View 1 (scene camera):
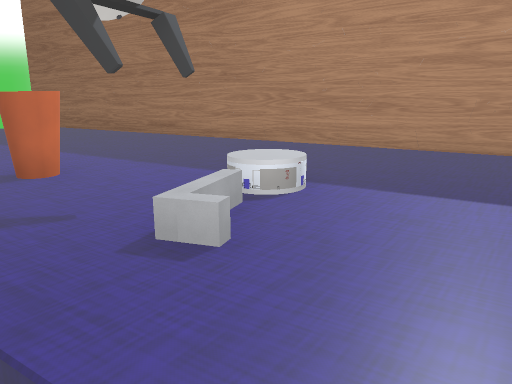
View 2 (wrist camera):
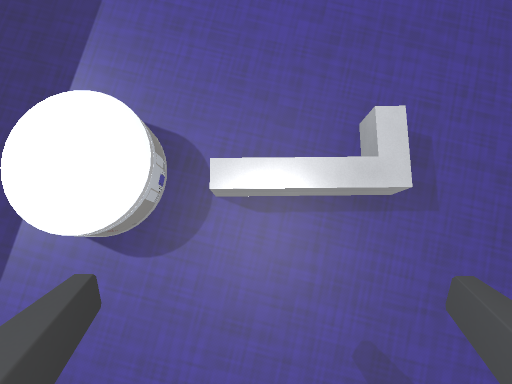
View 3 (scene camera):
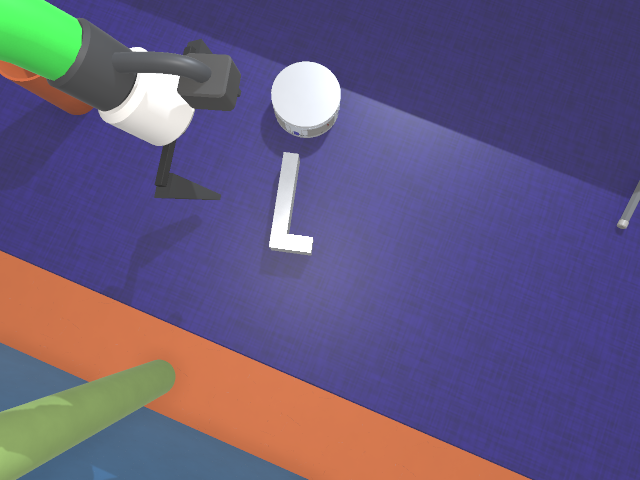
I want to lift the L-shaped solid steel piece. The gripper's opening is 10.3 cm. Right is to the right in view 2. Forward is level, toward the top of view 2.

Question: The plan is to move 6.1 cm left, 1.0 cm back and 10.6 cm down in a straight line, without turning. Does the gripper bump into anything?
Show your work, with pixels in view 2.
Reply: Path of the gripper's tip: (273, 290) to (163, 283)
Height above the table: 11.7 cm to 1.1 cm
Nothing is in the way.
Answer: No
